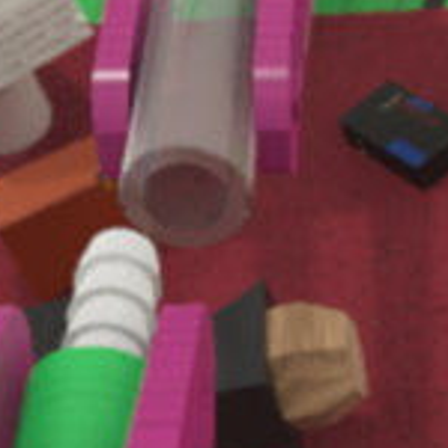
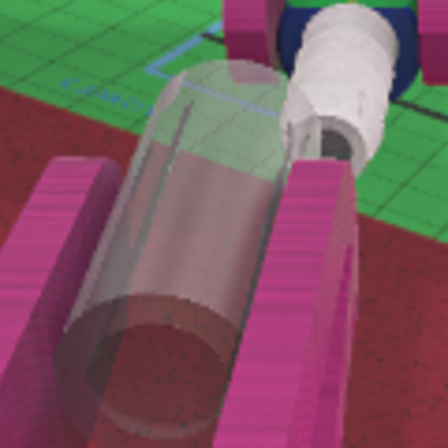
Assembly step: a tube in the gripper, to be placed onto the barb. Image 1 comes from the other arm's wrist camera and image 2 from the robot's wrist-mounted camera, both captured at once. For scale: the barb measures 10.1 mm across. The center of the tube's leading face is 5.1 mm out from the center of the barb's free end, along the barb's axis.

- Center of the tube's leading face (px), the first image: (185, 198)
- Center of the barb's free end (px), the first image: (122, 255)
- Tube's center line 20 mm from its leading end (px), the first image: (197, 103)
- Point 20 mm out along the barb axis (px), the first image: (139, 155)
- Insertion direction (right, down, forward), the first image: [0.01, 0.69, -0.73]
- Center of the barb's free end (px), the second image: (325, 151)
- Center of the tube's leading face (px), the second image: (236, 134)
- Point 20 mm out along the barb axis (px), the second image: (301, 259)
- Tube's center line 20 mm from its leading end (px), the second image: (202, 244)
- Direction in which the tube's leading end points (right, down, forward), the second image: [-0.02, -0.50, 0.87]
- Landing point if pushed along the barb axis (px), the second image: (244, 109)
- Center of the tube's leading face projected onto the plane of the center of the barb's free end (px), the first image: (181, 225)
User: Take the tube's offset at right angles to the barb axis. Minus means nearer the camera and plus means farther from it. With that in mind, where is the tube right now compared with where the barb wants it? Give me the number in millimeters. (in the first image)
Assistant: -5.9 mm
